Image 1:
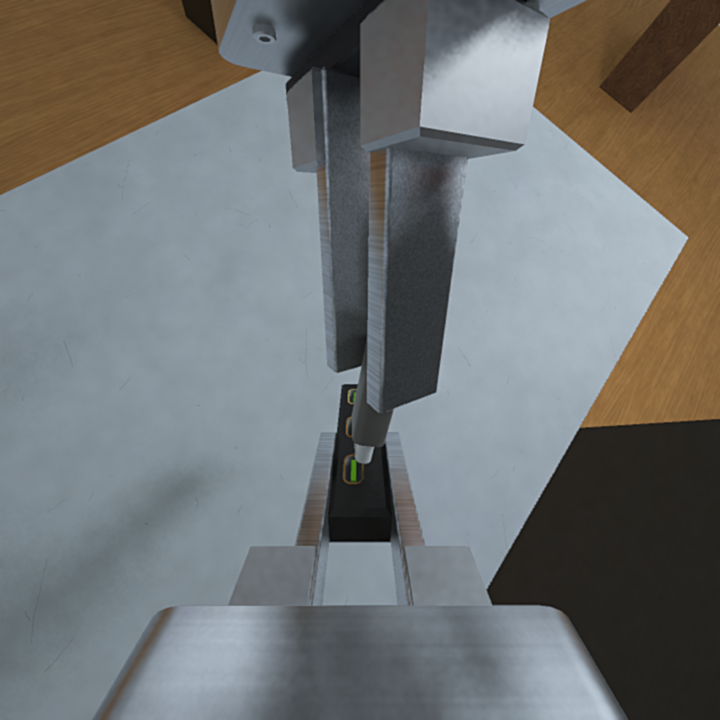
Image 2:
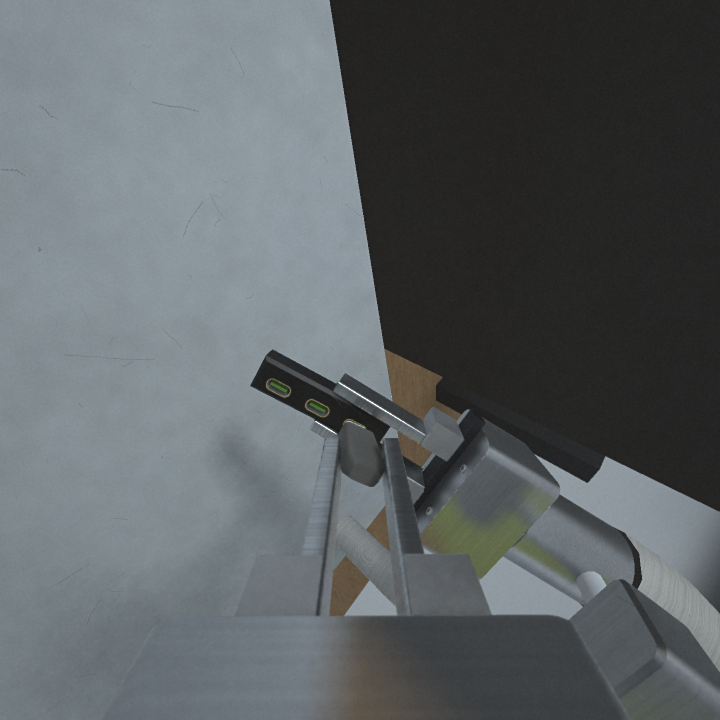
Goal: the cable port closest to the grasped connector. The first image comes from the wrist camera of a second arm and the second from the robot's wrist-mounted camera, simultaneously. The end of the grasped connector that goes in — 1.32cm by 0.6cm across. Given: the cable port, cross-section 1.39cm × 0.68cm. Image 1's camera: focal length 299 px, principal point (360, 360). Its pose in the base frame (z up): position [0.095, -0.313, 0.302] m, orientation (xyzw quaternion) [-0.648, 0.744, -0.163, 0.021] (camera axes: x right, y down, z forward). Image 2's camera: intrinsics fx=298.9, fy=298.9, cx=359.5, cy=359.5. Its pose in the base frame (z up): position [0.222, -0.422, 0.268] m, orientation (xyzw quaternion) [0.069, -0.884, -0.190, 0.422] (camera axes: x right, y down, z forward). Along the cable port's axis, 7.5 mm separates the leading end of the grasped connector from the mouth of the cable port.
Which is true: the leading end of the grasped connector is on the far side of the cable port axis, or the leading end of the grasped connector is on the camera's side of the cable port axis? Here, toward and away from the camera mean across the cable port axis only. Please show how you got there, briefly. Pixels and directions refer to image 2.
Image 2: tip at (354, 428), cable port at (354, 427)
Image 1: tip at (362, 450), cable port at (353, 468)
Let g be the gap along the axis, d the offset away from image 2's camera, and s the offset to the right in image 2
s ≈ 0.0 mm
In image 2 it looks 0.3 mm out along the axis: 0.49 g + 0.87 d = 0.3
In image 1 it looks 6.5 mm out along the axis: 0.69 g - 0.32 d - 0.65 s = 6.5
Solving: g = 7.6 mm, d = -3.9 mm
So: camera's side
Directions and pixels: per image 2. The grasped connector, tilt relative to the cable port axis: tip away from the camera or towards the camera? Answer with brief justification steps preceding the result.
If it were straight, the grasped connector would be seen about 30° from end-on
It's seen about 22° from end-on
Its rear end leans 30 - 22 = 8° towards the camera, so its tip points away from the camera
So: away
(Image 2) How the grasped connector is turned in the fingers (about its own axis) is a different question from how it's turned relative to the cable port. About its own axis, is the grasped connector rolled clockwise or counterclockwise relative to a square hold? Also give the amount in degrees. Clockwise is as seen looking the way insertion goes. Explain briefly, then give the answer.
Across its tip, its midline runs from (344, 423) to (364, 432)
Square in the fingers, that would run from (343, 428) to (365, 427)
So it's rolled about 28° clockwise
So: clockwise, 28 degrees
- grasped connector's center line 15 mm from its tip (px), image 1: (369, 421)
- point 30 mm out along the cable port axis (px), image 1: (352, 406)
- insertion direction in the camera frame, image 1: [0.00, 0.90, 0.44]
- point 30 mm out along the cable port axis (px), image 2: (353, 456)
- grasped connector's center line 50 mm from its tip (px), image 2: (364, 472)
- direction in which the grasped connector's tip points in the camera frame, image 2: [-0.10, -0.16, 0.98]
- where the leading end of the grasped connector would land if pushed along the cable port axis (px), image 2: (354, 421)
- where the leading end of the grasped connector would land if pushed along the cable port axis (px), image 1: (362, 464)
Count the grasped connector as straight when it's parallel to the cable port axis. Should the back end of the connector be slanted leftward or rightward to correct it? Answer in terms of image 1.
It should be slanted leftward.
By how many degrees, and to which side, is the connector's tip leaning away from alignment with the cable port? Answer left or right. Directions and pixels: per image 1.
10 degrees, left
